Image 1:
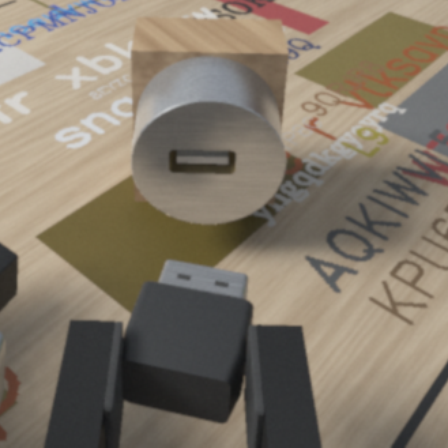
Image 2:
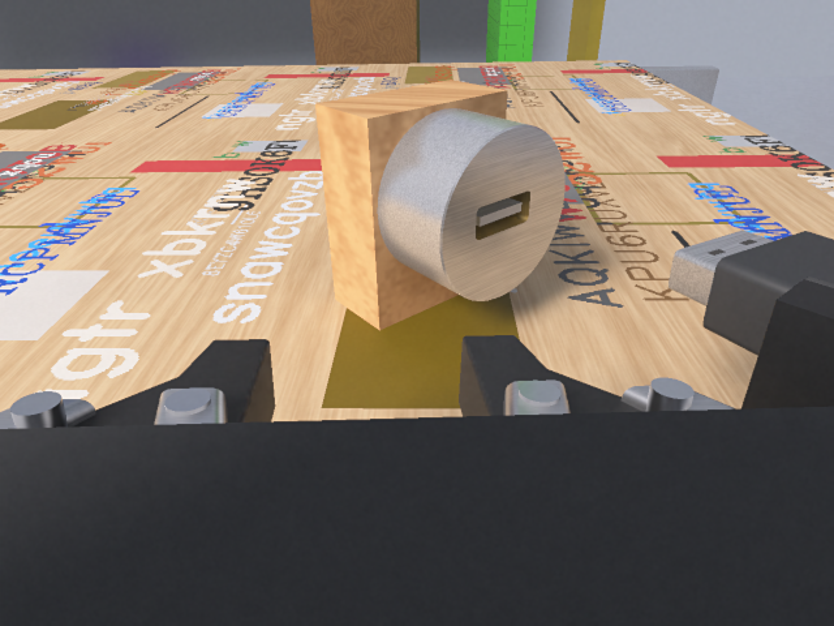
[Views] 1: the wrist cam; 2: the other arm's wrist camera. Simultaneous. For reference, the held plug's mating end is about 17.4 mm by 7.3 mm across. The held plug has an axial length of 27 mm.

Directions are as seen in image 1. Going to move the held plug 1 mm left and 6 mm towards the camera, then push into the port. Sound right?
Not yet. That move goes the wrong way. Swing the held plug's tail end 12.0° right and 2.9° away from the camera, pivoting on its tip. Move the held plug 1 mm left and 6 mm away from the camera. Then guide it straight in.
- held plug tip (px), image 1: (206, 279)
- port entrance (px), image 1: (202, 162)
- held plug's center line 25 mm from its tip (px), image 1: (177, 381)
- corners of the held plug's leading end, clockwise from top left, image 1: (165, 258), (249, 273), (246, 300), (165, 284)
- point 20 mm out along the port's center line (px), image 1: (202, 213)
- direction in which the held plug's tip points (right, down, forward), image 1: [0.23, -0.42, 0.88]
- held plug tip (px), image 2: (706, 258)
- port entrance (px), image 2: (503, 215)
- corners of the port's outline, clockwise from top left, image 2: (476, 208), (531, 189), (528, 221), (475, 241)
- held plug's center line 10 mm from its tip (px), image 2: (759, 280)
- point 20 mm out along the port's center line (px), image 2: (575, 242)
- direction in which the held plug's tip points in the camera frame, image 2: [-0.46, -0.42, 0.78]
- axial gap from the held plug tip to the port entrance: 46 mm
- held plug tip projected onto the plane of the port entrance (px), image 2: (507, 190)
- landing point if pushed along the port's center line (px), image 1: (205, 144)

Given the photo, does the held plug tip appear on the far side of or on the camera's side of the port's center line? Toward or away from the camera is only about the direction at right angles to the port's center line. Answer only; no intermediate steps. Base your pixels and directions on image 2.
camera's side

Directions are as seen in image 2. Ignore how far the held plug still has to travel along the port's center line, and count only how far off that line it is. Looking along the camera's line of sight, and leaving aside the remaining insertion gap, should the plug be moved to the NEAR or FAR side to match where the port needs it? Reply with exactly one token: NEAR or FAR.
FAR
